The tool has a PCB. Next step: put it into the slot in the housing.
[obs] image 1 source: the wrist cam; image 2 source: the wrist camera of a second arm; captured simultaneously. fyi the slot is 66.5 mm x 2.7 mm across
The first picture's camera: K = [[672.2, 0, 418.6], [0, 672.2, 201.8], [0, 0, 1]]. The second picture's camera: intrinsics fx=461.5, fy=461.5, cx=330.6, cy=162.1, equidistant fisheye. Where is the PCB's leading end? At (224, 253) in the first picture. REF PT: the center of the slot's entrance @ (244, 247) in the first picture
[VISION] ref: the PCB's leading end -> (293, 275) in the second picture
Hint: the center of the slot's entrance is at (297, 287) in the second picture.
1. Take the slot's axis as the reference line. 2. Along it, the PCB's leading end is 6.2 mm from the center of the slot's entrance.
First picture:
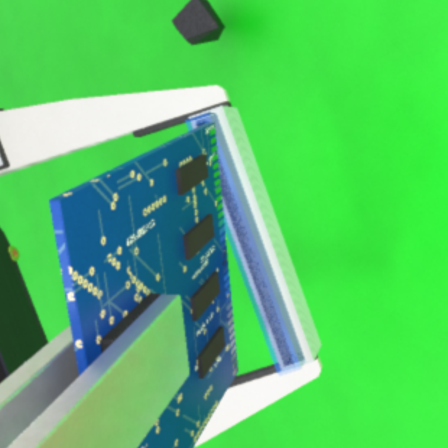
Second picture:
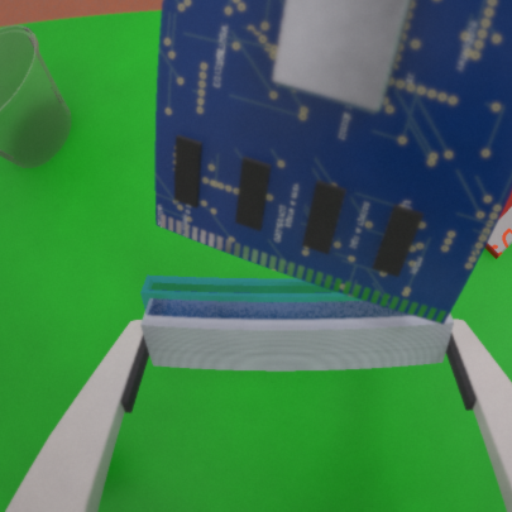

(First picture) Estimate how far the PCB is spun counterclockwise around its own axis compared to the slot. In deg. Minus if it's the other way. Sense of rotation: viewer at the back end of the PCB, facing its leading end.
-18

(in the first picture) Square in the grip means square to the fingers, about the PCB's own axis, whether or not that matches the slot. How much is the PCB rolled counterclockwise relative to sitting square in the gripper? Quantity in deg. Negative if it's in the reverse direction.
0

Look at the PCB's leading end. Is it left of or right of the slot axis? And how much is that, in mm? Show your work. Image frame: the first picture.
Leading end at (224, 253), slot at (244, 247)
Gap along the axis ≈ 6.2 mm
Pushed straight in, it lands at (231, 248)
Its miss has a component of 13.2 px left
Scale that way ≈ 3.91 px/mm
Offset = 13.2 / 3.91 = 3.4 mm
=> Left, 3.4 mm

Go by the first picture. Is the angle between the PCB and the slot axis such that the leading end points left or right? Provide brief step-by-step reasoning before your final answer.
Leading end at (224, 253)
20 mm back along its center line: (194, 286)
If it were straight, that would be at (198, 269)
The difference has a component of 5.2 px left
At about 4.6 px/mm, that's 5.2 / 4.6 = 1.1 mm
Its back end leans asin(1.1 / 20) = 3° that way, so its leading end points right
=> Right

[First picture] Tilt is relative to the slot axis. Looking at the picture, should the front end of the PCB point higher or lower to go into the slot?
lower

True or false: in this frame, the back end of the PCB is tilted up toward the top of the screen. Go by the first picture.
False
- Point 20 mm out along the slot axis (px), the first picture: (221, 262)
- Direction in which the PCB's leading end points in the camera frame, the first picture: [0.05, -0.29, 0.96]
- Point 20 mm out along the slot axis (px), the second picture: (297, 210)
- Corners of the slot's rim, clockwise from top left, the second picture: (153, 280), (439, 279), (442, 286), (150, 287)
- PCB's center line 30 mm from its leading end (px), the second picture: (321, 151)
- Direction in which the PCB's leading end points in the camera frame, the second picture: [-0.20, 0.84, 0.50]
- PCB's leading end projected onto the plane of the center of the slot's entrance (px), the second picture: (294, 297)

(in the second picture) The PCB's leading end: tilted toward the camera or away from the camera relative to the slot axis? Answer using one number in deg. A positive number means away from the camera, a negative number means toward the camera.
6

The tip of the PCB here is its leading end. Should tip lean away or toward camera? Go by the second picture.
toward
